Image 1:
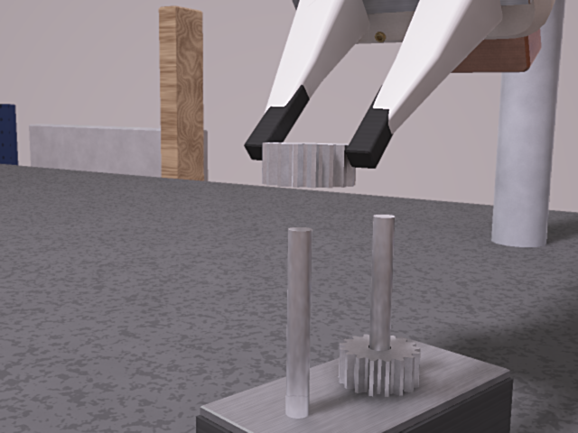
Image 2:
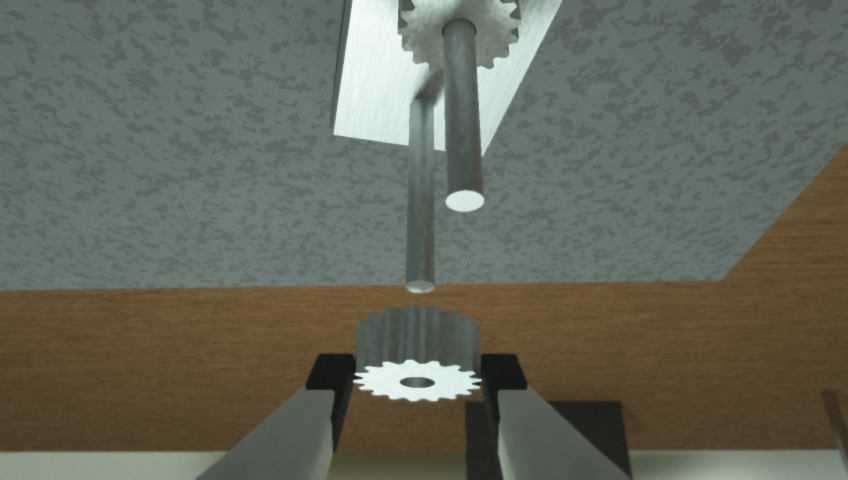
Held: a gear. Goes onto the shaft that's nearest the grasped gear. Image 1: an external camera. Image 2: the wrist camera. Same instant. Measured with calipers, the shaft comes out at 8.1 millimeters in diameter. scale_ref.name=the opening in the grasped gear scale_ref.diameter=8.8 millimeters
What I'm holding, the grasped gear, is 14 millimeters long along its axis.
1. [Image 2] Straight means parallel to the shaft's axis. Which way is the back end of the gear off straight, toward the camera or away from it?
Toward the camera, by 2°.

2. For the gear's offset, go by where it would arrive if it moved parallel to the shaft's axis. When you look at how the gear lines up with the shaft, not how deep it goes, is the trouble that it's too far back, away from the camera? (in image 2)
No
